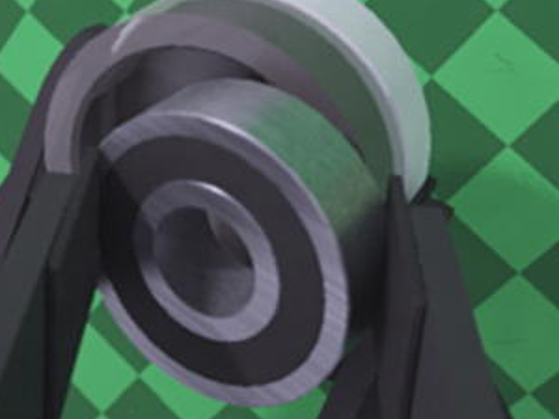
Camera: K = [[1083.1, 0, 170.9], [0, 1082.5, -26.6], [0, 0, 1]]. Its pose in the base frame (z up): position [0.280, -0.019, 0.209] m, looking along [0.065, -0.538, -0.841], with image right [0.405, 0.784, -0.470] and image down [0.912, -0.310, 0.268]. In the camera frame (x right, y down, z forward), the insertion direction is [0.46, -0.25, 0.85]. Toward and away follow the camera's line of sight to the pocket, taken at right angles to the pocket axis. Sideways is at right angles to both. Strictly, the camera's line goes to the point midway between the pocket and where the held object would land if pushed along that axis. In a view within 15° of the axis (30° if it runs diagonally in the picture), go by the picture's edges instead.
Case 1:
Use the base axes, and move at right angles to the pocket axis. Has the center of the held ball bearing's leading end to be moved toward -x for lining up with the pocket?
yes
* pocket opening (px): (197,189)
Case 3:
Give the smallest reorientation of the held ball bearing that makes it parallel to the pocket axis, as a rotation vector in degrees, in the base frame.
[-6, 2, 0]
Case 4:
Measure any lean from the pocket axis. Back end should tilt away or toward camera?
toward
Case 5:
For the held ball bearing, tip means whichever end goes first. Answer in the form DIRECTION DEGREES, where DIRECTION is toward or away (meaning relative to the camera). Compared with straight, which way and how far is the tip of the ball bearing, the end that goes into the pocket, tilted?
toward 4
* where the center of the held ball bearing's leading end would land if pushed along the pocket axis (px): (262,209)
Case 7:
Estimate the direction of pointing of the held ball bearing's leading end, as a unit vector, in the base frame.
[0.06, 0.09, -0.99]
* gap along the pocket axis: 3.1 mm
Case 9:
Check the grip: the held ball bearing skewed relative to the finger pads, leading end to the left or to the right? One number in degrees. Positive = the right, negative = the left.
28
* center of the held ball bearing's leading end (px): (254,219)
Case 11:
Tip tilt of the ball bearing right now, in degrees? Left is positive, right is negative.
-5°
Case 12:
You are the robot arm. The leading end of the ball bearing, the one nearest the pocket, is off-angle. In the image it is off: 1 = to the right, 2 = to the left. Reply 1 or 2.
1
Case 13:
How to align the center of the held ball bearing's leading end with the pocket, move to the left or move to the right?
left
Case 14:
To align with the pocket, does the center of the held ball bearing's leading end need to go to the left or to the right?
left
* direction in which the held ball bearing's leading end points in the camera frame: [0.56, -0.24, 0.79]
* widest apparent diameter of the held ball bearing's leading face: 303 px
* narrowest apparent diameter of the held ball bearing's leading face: 226 px
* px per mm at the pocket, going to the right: 7.0
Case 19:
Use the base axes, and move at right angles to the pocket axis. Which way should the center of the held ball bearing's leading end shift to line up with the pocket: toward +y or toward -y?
-y
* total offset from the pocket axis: 10.3 mm
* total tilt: 6°
